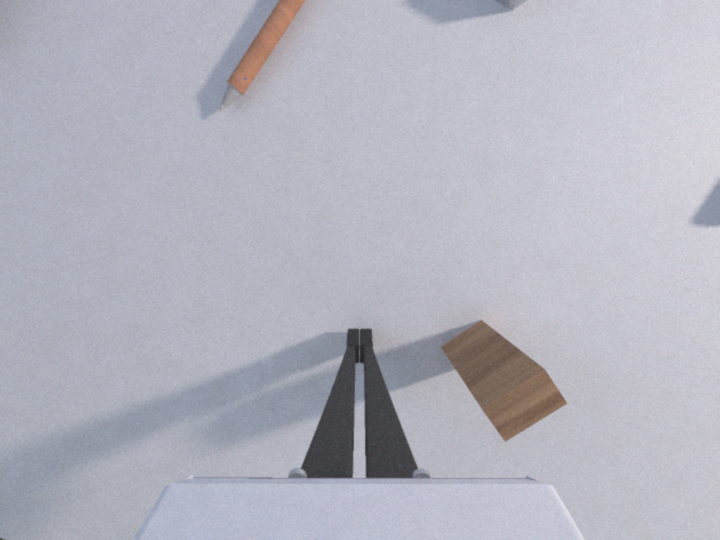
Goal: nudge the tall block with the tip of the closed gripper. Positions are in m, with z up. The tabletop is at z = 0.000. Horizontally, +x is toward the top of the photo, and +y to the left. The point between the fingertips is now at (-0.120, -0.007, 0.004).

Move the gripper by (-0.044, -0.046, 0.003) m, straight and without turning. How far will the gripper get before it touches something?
All the way
